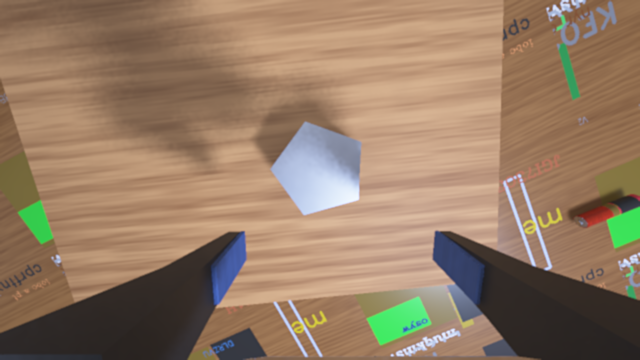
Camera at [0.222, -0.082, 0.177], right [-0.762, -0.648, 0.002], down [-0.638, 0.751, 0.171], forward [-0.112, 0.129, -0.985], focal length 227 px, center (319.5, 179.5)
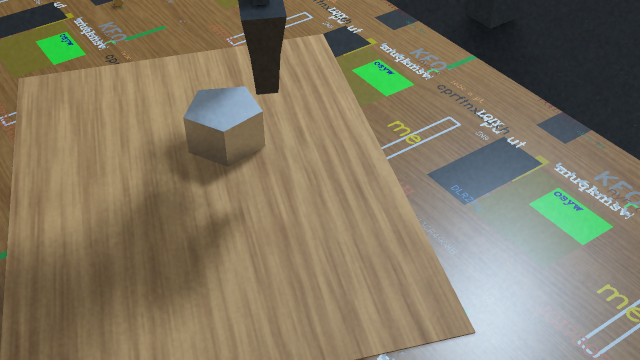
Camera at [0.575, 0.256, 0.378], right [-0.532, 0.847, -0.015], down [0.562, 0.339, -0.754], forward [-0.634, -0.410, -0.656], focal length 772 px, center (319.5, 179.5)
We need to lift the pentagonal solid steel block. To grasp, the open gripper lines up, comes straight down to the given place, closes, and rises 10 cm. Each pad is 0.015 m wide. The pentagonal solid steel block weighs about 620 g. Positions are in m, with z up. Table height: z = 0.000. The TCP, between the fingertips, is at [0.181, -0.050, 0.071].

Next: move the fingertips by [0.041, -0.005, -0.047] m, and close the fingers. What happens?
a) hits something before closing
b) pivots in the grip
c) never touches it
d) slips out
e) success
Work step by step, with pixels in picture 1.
Open fingertips: [225, 171] and [362, 171]
Their height above the table: 0.025 m
Way in: clear.
The fingers overlap it by 0.009 m from their tips.
Width at the pads: 0.056 m
Once gripped, the pads press on it head-on.
Weight: about 620 g
Center of mass: [319, 167], 0.003 m horizontally from the middle of where it's gripped
The pads can hold that.
Answer: e

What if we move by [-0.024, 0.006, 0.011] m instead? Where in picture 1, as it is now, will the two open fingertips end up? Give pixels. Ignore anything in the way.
[272, 295] and [471, 295]

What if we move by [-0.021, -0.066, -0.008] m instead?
[363, 170] and [547, 170]
